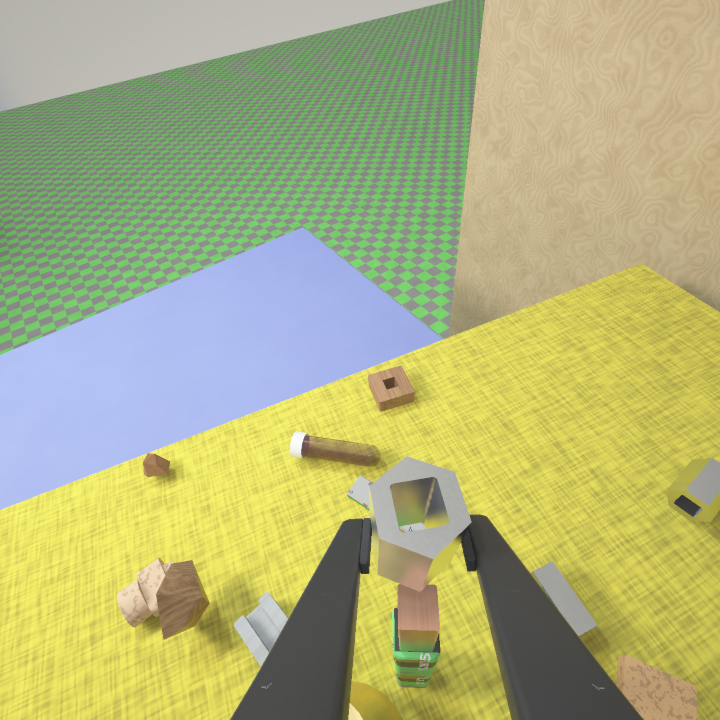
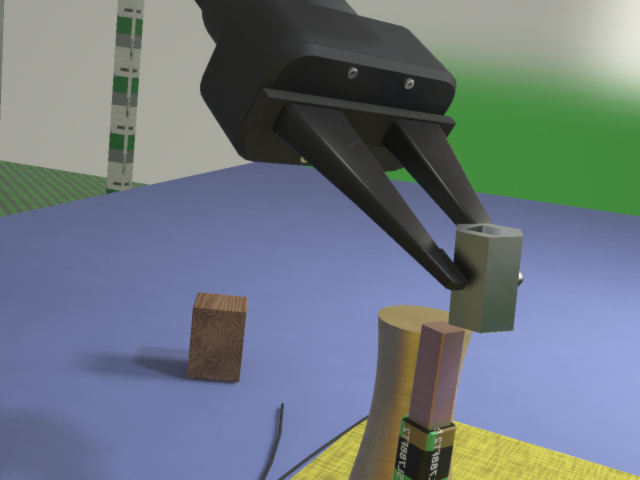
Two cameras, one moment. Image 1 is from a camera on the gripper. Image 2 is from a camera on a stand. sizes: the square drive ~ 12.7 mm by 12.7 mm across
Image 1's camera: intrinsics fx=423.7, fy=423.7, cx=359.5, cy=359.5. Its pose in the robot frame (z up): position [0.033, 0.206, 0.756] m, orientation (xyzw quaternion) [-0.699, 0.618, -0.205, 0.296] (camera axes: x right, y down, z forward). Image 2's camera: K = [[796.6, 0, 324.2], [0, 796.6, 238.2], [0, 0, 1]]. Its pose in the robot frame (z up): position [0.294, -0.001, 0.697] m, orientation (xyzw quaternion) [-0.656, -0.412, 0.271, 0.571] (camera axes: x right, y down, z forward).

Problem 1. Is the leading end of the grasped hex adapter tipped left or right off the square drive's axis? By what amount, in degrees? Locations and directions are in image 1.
3° left
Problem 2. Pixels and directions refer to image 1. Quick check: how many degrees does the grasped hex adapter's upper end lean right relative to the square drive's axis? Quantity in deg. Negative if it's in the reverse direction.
3
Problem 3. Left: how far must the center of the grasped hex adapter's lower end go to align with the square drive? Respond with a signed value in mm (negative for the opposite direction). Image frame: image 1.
-1.5
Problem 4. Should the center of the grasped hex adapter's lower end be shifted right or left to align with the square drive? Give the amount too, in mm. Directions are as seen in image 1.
1.5 mm right
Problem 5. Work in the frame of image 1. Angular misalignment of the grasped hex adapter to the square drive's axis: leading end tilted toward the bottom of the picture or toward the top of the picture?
up
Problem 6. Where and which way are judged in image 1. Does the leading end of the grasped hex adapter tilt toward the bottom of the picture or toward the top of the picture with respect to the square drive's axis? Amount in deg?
2° up
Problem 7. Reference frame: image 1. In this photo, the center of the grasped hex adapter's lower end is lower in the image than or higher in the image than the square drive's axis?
higher
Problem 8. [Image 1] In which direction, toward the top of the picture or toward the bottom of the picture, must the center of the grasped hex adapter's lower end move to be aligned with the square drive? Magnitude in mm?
16.1 mm down
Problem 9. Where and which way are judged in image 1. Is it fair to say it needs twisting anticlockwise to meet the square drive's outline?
No
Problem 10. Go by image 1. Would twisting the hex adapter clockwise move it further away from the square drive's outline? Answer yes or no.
No
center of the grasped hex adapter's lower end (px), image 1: (409, 545)
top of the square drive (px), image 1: (418, 606)
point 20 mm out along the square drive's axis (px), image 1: (419, 589)
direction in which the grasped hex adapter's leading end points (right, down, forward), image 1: [0.02, 0.64, 0.77]
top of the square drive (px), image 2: (443, 327)
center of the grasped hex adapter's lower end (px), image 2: (480, 322)
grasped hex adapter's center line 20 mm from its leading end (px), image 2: (485, 271)
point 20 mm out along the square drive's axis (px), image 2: (451, 278)
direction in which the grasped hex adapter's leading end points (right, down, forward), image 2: [-0.05, 0.98, 0.21]
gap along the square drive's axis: 6.9 mm
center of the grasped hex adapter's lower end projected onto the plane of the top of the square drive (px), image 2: (477, 339)
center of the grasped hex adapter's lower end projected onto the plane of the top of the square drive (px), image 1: (409, 552)
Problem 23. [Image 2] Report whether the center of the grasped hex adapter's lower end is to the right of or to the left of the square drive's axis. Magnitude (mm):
13.6 mm right
